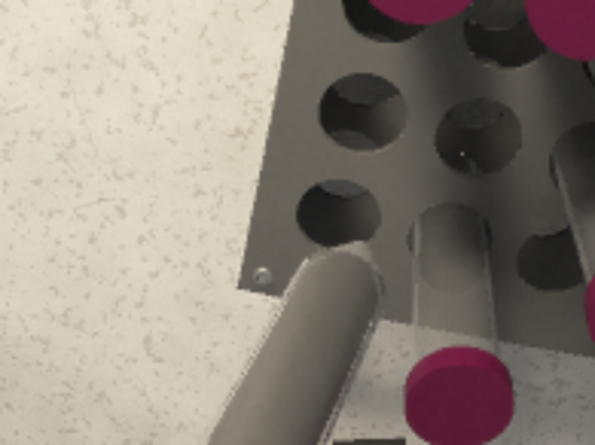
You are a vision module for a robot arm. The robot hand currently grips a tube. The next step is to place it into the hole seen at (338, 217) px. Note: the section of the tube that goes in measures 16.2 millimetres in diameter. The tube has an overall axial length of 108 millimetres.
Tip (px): [359, 250]
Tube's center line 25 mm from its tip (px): [323, 324]
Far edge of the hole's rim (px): [334, 253]
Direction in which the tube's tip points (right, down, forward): [0.29, -0.33, 0.90]
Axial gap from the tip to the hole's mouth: 40.3 mm
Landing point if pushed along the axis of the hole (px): [367, 155]
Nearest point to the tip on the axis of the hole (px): [325, 319]
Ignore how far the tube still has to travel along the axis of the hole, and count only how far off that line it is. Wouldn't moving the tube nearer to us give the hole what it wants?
No
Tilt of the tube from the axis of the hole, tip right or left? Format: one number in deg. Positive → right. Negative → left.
11
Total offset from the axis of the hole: 16.6 mm
